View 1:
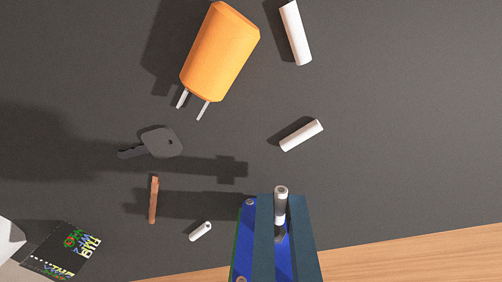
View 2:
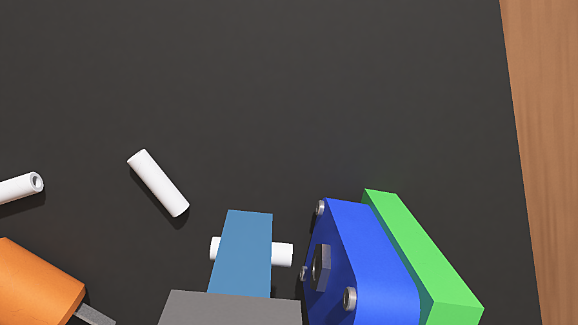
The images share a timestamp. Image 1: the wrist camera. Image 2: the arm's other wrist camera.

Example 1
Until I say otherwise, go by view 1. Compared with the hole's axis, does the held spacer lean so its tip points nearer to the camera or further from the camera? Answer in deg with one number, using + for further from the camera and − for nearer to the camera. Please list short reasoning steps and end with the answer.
If it were straight, the held spacer would be seen about 37° from end-on
It's seen about 39° from end-on
Its rear end leans 39 - 37 = 2° further from the camera, so its tip points nearer to the camera
Answer: -2
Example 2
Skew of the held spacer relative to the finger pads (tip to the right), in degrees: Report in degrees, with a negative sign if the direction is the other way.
0
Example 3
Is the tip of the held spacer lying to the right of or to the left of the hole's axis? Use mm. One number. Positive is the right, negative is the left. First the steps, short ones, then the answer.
Tip at (278, 220), hole at (273, 230)
Gap along the axis ≈ 9.2 mm
Pushed straight in, it lands at (276, 228)
Its miss has a component of 2.2 px to the right
Scale that way ≈ 1.47 px/mm
Offset = 2.2 / 1.47 = 1.5 mm
Answer: 1.5
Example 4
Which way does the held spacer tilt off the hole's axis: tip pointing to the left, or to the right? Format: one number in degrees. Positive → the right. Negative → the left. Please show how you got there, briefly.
Tip at (278, 220)
20 mm back along its center line: (280, 198)
If it were straight, that would be at (283, 200)
The difference has a component of 3.1 px to the left
At about 1.64 px/mm, that's 3.1 / 1.64 = 1.9 mm
Its rear end leans asin(1.9 / 20) = 5° that way, so its tip points to the right
Answer: 5
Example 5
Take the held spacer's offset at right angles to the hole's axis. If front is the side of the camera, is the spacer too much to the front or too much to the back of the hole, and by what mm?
Too much to the back, 2.0 mm.
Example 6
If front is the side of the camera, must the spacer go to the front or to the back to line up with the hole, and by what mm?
To the front, 2.0 mm.
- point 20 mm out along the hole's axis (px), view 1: (278, 211)
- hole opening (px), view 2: (316, 266)
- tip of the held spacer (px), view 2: (291, 255)
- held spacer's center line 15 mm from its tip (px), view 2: (248, 251)
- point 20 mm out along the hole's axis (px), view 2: (259, 258)
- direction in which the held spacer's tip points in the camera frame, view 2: [0.99, 0.10, 0.06]
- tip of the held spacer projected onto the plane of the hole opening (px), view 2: (316, 259)
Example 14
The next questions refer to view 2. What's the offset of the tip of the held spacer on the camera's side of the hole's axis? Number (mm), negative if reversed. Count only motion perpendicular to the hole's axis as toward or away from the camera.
-0.4
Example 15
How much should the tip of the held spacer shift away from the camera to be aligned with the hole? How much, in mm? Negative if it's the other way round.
-0.4
